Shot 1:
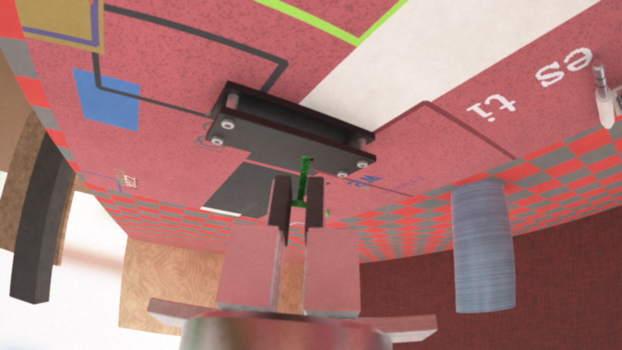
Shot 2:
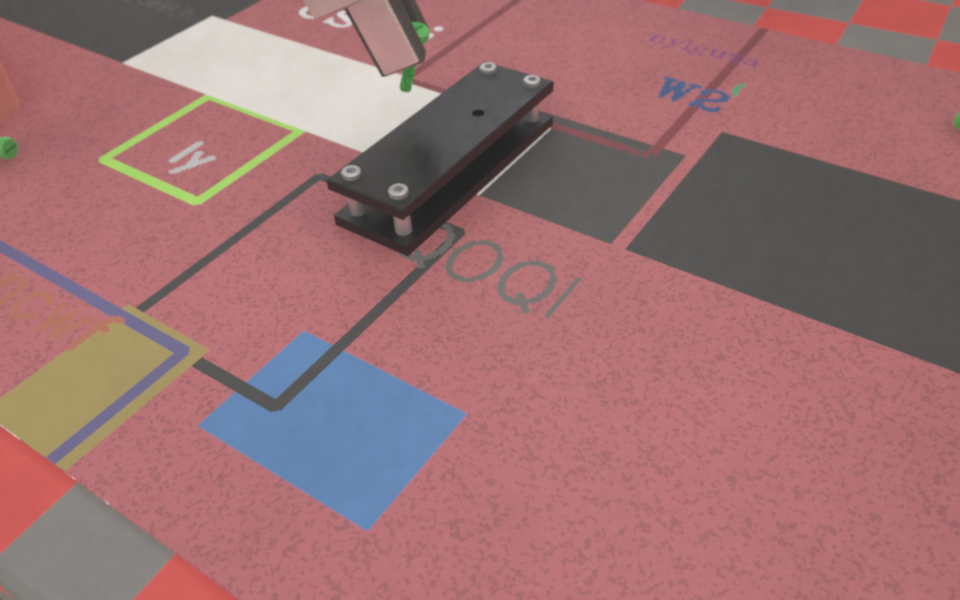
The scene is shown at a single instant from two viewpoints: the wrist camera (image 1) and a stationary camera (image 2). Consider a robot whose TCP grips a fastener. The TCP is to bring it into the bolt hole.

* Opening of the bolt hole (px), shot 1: [309, 159]
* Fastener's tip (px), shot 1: [306, 157]
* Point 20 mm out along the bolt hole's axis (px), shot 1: [308, 195]
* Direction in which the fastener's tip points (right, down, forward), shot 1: [0.14, -0.99, 0.09]
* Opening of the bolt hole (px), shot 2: [478, 112]
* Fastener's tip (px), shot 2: [405, 89]
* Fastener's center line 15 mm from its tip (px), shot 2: [413, 50]
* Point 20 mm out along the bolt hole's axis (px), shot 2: [475, 57]
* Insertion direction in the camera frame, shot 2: [0.04, 0.72, 0.69]
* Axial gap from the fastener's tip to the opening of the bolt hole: 9.5 mm
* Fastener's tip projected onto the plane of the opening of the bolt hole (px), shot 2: [408, 114]
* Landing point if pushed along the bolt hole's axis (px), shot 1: [307, 138]
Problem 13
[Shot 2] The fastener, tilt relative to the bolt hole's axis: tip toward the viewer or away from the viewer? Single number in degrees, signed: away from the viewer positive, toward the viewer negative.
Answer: 8
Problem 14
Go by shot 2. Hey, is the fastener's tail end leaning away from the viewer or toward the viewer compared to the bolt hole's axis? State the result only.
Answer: Toward
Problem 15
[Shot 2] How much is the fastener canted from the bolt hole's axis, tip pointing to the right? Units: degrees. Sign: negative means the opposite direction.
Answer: -15
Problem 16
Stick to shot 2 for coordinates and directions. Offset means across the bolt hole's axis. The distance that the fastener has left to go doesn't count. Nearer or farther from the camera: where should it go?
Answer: nearer
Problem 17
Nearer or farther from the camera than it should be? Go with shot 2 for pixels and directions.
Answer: farther
